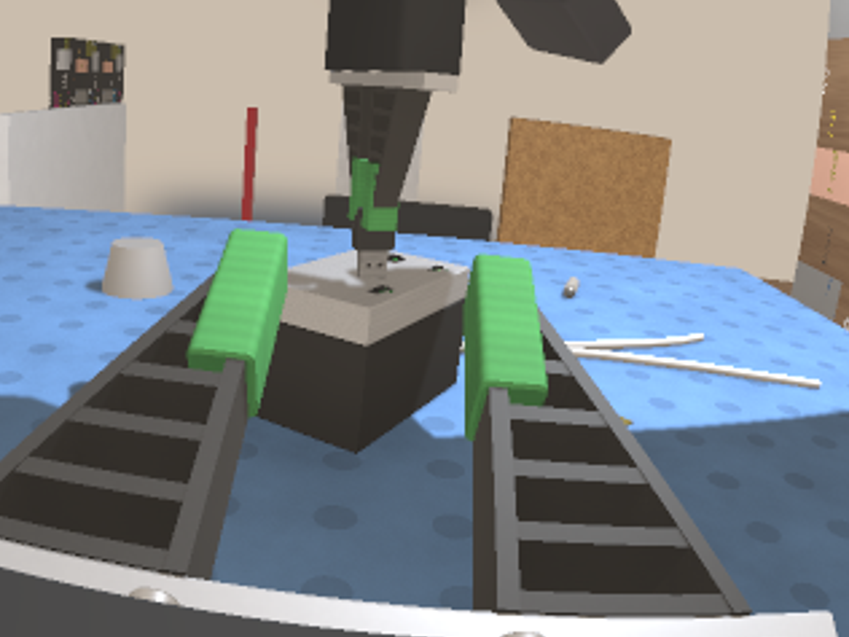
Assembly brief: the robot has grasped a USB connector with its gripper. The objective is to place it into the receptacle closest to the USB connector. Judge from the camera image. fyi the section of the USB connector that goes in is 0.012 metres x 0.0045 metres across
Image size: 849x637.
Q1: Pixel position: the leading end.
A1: (371, 277)

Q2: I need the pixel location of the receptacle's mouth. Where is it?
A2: (380, 289)

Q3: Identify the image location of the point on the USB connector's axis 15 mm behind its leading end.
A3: (373, 242)

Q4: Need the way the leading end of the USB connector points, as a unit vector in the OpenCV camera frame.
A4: [-0.03, 0.97, 0.25]

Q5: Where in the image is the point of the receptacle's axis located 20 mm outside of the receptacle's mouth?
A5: (384, 243)

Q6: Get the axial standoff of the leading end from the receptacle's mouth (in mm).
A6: 4.6 mm

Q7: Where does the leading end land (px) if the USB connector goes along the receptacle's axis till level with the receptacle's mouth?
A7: (370, 287)

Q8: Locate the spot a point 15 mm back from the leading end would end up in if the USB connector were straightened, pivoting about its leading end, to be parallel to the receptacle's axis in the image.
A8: (374, 242)

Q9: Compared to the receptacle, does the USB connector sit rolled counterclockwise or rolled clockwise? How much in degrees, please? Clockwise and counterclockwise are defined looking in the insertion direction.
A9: Can't tell exactly from this view: somewhere between 71° clockwise and 27° clockwise. A closer look or another angle would help.

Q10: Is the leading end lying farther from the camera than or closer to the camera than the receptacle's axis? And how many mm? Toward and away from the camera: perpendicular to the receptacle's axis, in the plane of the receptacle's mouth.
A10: Can't tell exactly from this view: probably between 7.0 mm closer and 11.0 mm farther. I'd look again from closer, or from another side.

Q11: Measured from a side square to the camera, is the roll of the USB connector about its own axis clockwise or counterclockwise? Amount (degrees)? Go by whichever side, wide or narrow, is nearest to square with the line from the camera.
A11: Hard to tell from this view: somewhere between 16° clockwise and 28° counterclockwise. A closer look or another angle would help.

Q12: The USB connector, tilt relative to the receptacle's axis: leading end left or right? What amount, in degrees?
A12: right, 3°
